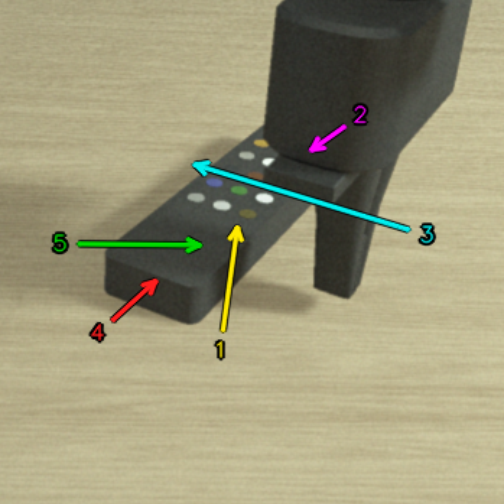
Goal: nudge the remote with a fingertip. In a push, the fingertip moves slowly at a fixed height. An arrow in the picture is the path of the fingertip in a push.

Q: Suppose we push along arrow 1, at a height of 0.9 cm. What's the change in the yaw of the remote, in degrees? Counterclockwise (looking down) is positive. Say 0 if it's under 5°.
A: -14
